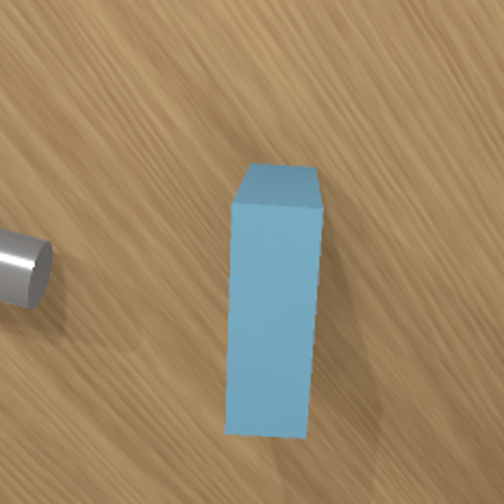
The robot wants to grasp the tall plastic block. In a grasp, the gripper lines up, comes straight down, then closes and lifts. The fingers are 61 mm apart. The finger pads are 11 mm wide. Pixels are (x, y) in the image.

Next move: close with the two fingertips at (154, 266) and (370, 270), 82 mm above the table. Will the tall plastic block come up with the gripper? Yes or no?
Yes
